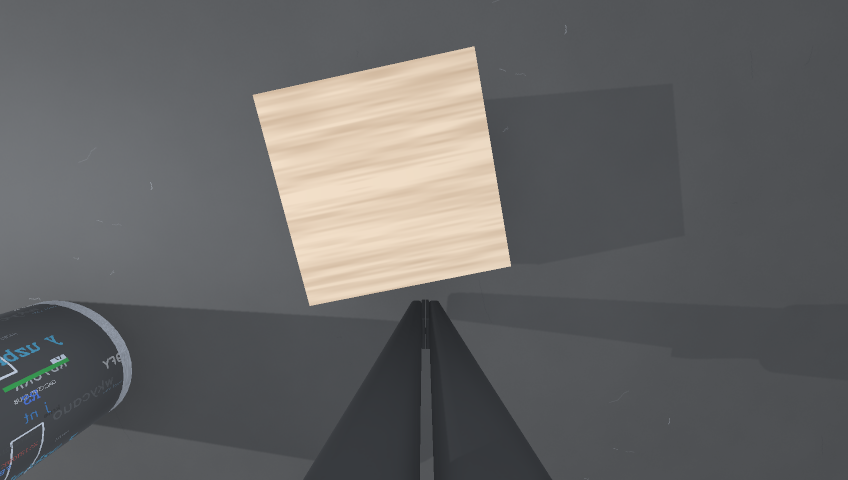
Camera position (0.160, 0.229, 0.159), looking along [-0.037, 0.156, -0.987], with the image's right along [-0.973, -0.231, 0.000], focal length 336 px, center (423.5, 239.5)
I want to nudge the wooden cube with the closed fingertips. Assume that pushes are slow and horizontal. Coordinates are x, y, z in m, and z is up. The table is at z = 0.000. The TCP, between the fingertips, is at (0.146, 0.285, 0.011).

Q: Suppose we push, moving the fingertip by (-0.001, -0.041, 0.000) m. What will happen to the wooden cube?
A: It slides, and turns counterclockwise by about 10° (seen from above).

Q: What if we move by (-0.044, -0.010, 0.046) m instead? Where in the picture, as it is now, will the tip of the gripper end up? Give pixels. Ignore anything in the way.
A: (563, 368)

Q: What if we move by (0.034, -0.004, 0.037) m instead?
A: (332, 321)
